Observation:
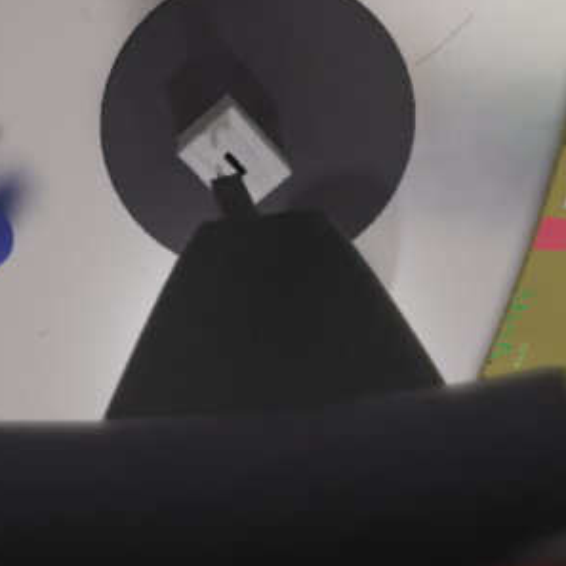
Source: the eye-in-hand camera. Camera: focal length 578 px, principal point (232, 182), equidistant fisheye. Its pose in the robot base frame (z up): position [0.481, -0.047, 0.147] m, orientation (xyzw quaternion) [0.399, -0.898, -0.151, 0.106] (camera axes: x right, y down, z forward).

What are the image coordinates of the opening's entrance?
(235, 164)
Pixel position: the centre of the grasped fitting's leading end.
(219, 176)
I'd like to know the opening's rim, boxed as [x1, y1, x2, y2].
[223, 152, 246, 176]
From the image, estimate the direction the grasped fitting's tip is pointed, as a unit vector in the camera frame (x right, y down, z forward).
[-0.24, -0.53, 0.81]
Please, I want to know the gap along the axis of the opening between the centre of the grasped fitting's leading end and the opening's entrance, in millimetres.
5.7 mm
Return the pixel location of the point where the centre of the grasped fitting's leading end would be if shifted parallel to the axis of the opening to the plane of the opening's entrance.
(218, 165)
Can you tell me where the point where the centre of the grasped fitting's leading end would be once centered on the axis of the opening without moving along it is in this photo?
(237, 174)
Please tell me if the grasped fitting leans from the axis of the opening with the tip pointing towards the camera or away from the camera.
Towards
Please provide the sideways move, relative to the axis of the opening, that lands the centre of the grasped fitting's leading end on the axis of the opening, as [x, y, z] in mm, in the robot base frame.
[-2.0, -2.6, 0.0]
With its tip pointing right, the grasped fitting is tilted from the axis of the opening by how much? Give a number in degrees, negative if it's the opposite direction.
-8
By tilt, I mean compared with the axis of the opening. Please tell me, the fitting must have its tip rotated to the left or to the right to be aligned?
To the right.
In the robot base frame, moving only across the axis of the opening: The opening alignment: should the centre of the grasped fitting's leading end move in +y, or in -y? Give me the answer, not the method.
-y
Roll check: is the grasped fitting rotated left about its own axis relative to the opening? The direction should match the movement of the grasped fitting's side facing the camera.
No
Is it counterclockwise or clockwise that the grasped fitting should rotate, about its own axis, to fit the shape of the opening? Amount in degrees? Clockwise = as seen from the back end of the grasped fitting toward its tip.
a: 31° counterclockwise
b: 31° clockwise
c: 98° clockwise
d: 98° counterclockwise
a
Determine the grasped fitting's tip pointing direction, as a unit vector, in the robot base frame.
[0.27, -0.01, -0.96]
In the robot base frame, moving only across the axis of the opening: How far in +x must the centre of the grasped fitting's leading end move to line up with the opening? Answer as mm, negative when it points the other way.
-2.0
